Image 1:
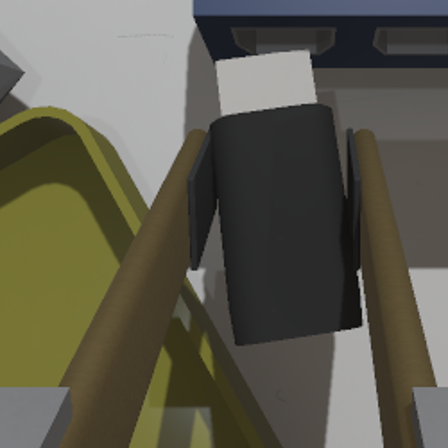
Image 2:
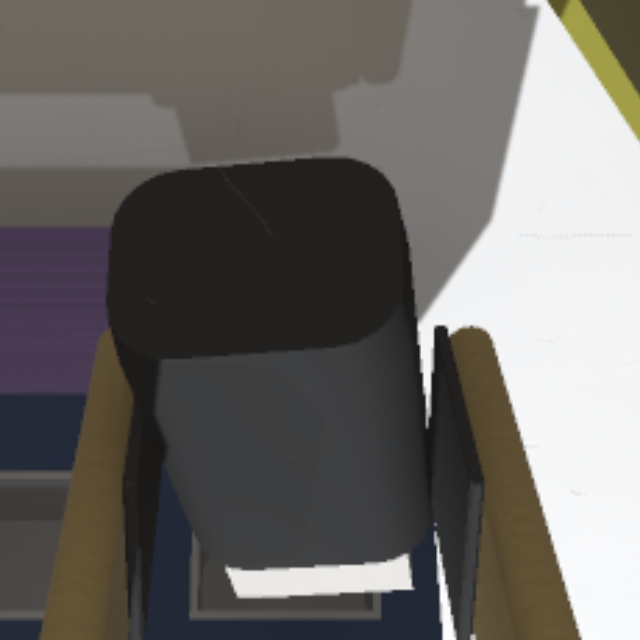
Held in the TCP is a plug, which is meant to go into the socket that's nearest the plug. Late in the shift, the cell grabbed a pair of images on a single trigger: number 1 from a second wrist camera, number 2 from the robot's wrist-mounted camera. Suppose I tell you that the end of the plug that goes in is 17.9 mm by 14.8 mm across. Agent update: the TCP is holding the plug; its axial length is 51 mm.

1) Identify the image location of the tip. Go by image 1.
[264, 65]
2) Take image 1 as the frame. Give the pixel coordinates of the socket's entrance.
[284, 42]
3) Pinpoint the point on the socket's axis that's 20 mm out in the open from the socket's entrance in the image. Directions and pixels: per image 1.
[283, 139]
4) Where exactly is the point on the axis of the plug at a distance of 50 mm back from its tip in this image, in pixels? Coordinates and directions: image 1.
[298, 328]
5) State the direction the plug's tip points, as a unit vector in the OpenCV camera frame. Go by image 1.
[-0.14, -0.95, 0.29]
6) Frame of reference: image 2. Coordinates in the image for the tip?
[323, 527]
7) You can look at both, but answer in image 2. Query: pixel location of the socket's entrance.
[284, 543]
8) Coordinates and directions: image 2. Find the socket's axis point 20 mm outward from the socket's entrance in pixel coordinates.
[288, 458]
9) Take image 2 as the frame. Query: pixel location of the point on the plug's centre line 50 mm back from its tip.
[255, 262]
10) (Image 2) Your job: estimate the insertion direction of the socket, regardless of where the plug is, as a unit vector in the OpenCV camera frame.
[0.00, 0.54, 0.84]
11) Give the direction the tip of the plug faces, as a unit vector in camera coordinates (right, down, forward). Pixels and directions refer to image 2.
[0.14, 0.54, 0.83]
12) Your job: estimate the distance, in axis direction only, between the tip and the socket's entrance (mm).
5.1 mm
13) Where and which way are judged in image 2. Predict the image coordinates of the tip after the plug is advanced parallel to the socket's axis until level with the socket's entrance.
[321, 547]
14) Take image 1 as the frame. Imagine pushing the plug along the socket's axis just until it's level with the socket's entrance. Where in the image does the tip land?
[265, 41]
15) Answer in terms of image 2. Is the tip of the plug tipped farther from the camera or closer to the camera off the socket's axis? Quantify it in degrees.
Farther, 1 degree
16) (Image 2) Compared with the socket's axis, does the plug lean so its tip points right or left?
Right
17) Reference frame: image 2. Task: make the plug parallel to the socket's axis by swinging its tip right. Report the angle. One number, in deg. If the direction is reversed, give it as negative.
-8
